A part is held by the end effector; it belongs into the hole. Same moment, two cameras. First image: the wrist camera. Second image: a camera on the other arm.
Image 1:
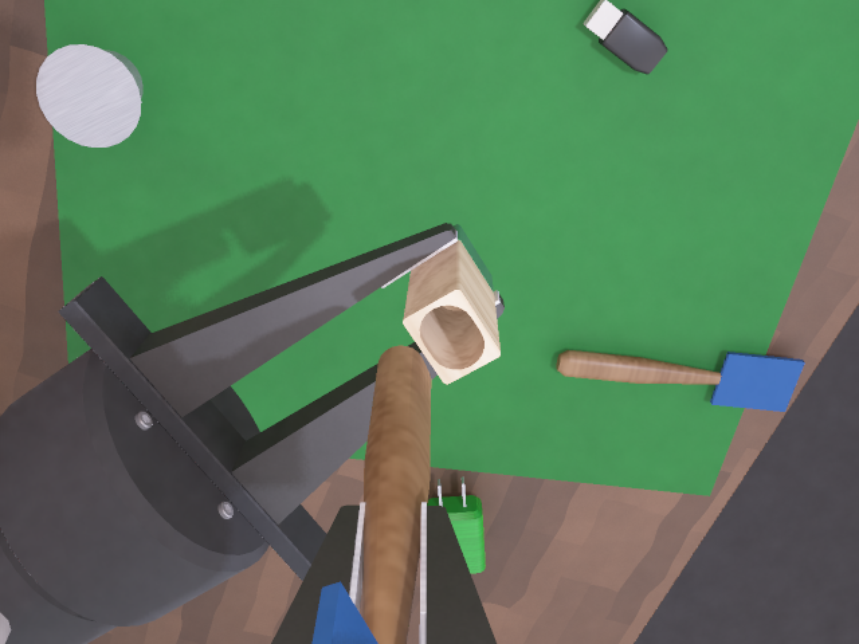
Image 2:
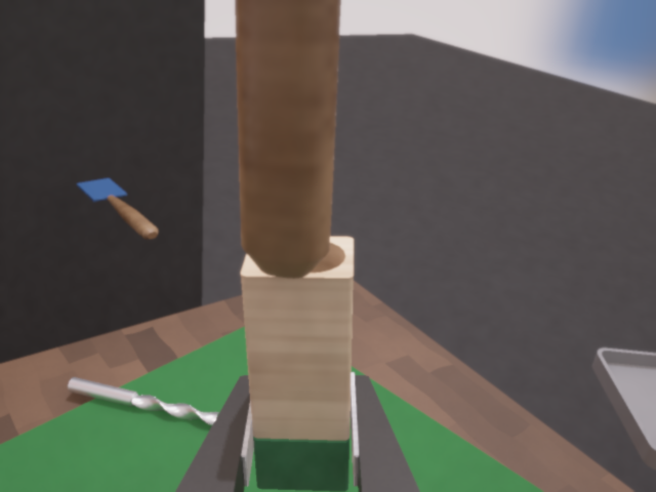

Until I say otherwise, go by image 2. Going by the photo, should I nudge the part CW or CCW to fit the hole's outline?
Nudge it 9° CCW.
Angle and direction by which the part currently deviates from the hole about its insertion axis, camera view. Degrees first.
9° clockwise
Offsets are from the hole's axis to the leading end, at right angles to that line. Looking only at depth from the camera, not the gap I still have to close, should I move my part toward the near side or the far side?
Toward the far side.
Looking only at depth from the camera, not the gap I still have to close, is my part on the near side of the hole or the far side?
It's on the near side.
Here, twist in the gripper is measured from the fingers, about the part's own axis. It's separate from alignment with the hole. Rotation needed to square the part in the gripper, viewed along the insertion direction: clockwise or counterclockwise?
Clockwise
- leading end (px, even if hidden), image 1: (405, 364)
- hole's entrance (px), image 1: (452, 338)
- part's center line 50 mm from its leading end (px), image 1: (394, 507)
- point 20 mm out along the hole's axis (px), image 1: (451, 379)
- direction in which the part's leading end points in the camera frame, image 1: [0.01, -0.42, 0.91]
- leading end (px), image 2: (285, 267)
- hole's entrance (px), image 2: (299, 255)
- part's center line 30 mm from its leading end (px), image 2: (287, 74)
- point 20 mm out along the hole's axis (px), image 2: (297, 145)
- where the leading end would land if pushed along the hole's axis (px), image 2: (286, 288)
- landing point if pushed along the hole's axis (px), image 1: (406, 357)
